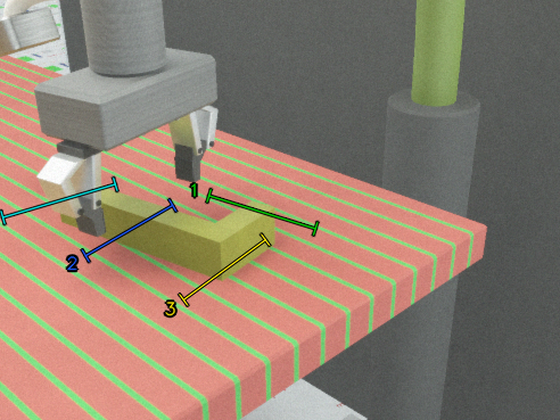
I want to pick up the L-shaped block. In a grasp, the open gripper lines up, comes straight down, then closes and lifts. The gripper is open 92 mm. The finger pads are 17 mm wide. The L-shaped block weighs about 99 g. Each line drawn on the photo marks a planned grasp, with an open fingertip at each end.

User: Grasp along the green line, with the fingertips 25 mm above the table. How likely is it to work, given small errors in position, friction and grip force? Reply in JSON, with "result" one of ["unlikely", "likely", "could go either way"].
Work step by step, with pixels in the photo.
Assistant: Open fingertips: (209, 195) and (315, 228)
Way in: clear.
The fingers overlap it by 4 mm from their tips.
Width at the pads: 19 mm
Once gripped, the pads press on it head-on.
Weight: about 99 g
Center of mass: (164, 227), 67 mm horizontally from the middle of where it's gripped
The pads can hold that.
Answer: {"result": "likely"}
